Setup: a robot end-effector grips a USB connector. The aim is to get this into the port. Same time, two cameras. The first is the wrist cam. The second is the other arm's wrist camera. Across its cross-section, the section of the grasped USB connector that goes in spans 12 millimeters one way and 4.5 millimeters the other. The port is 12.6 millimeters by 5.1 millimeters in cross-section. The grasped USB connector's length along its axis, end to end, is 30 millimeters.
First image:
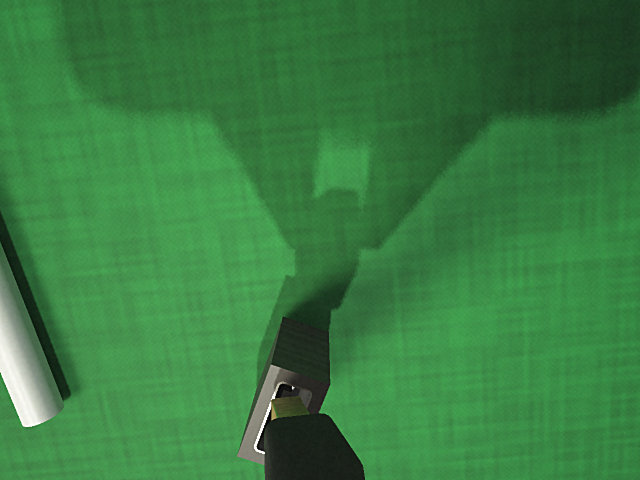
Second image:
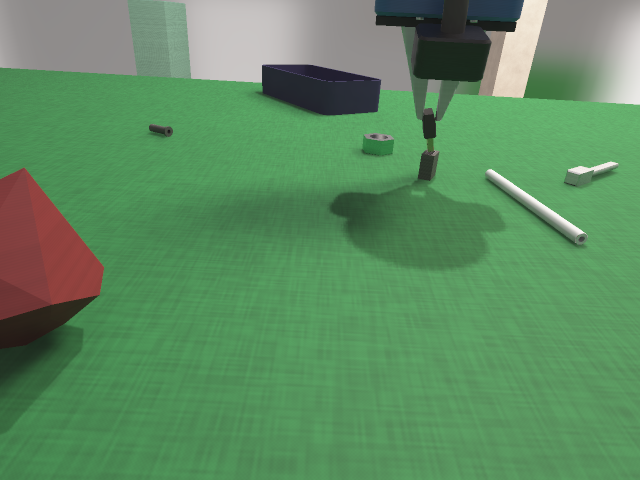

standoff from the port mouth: 3.3 mm
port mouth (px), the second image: (430, 152)
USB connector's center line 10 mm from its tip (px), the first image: (297, 468)
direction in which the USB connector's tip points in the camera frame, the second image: [0.21, 0.76, 0.62]
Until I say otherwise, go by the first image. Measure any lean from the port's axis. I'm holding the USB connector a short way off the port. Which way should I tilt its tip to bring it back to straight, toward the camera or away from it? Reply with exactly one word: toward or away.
toward
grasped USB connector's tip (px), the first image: (286, 436)
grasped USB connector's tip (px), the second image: (430, 147)
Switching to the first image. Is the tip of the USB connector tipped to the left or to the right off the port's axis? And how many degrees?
left, 11°
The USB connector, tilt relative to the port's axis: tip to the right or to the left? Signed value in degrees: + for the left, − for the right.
+11
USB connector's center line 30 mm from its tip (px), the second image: (428, 111)
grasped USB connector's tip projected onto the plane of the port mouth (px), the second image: (429, 152)
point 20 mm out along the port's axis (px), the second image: (435, 126)
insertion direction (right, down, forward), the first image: [0.01, -0.20, 0.98]
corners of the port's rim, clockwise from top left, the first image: (280, 382), (311, 392), (284, 458), (255, 448)
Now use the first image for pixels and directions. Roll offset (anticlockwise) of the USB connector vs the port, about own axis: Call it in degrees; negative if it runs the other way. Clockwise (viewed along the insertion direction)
+20
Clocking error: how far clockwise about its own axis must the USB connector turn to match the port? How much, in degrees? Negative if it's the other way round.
+20
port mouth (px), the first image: (282, 421)
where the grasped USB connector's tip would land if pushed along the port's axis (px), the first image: (288, 423)
